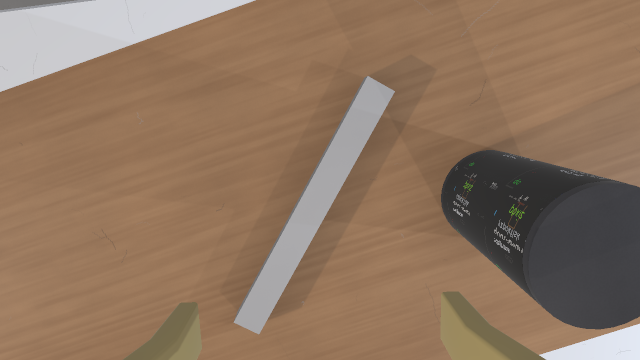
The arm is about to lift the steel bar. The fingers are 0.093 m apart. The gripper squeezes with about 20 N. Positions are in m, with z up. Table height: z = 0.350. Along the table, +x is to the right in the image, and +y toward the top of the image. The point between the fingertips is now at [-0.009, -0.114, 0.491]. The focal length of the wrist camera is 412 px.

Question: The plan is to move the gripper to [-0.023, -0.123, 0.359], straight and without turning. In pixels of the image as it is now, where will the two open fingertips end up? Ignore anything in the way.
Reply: [231, 238] and [363, 232]

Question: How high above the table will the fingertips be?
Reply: 0.009 m

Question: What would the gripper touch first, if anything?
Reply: Nothing

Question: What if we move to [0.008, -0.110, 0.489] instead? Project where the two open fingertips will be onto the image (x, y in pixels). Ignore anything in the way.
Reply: [244, 313] and [484, 303]

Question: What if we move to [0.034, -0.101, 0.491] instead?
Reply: [312, 292] and [554, 282]

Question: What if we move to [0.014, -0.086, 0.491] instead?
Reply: [258, 255] and [506, 245]

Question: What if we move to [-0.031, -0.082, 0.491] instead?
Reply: [134, 247] and [386, 237]

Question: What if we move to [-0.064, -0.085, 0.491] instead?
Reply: [45, 255] and [297, 245]

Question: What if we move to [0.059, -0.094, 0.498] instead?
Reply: [380, 284] and [636, 273]
